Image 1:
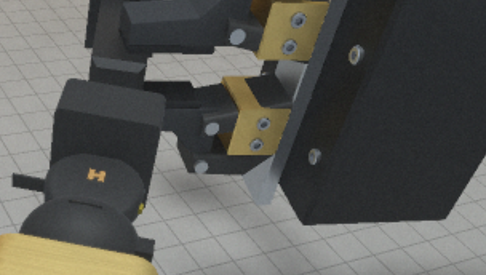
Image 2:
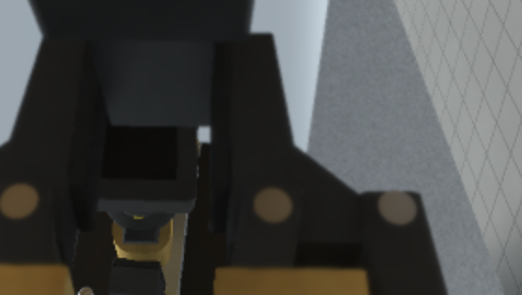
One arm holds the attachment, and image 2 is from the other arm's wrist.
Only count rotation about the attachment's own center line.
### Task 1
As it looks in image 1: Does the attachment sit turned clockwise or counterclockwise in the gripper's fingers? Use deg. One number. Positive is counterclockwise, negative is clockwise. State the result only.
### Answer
-5

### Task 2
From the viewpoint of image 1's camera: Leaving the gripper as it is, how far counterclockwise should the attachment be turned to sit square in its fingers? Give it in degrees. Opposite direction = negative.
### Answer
5

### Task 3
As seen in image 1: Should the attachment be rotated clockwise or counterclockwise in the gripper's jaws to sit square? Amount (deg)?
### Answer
5 deg counterclockwise

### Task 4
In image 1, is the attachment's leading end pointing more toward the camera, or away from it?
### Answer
away
